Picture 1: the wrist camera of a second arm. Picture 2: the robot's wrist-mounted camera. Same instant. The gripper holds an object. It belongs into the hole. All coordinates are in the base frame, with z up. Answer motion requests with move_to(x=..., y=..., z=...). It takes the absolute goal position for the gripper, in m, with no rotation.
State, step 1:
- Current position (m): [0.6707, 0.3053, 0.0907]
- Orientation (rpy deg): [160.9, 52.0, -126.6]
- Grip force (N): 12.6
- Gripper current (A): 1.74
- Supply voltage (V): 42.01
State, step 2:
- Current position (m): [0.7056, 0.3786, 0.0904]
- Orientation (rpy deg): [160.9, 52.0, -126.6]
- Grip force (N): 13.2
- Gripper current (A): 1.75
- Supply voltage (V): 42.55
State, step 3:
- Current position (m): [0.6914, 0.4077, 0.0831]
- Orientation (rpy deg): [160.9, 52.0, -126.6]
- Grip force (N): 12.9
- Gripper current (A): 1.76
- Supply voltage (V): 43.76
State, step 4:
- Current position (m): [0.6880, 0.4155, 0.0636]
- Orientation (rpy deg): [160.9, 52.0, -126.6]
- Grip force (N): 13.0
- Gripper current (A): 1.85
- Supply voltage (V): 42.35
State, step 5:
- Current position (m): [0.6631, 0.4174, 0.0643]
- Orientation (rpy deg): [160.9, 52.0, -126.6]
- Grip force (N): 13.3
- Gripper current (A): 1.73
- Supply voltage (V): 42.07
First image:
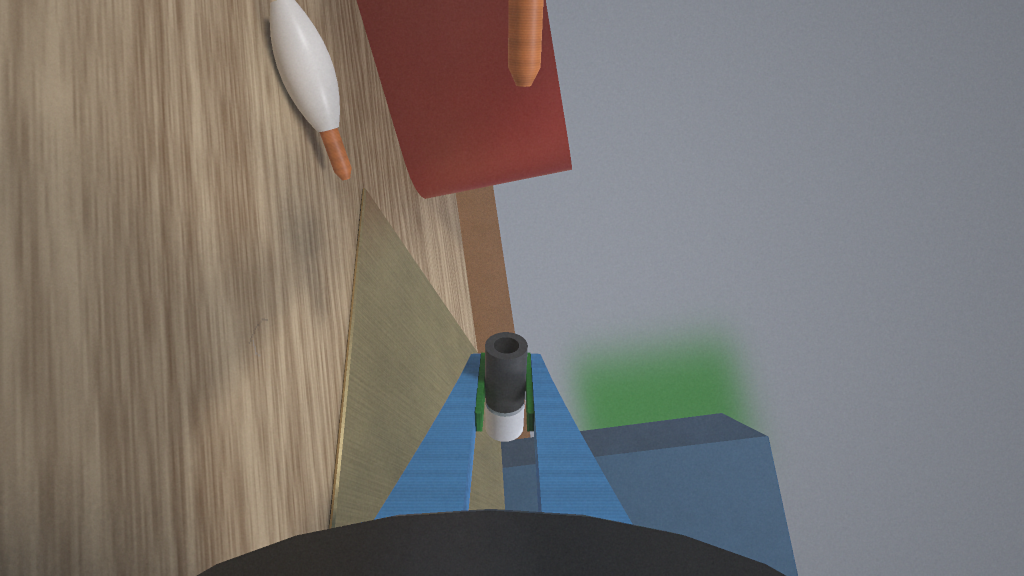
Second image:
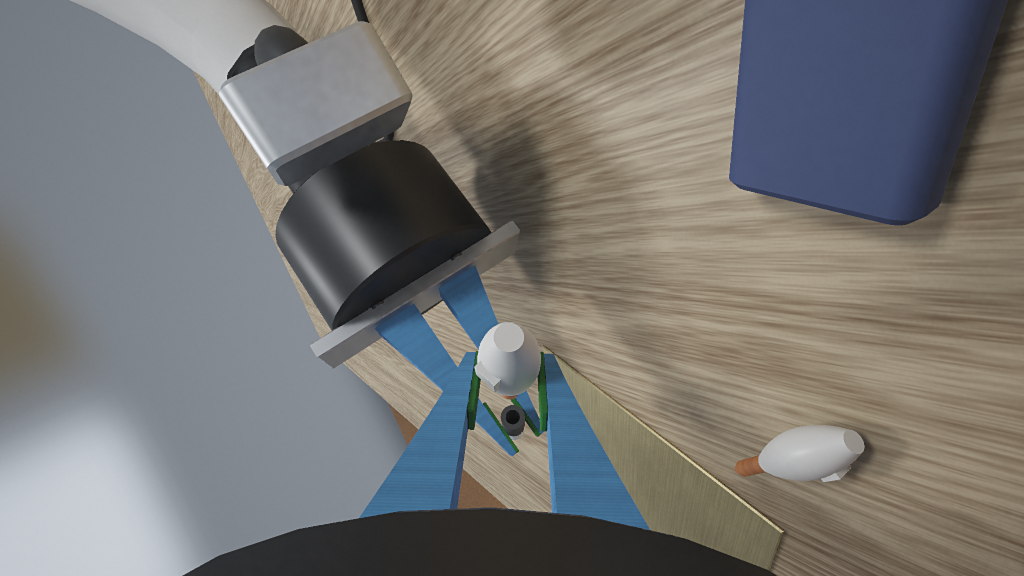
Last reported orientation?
[160.9, 52.0, -126.6]
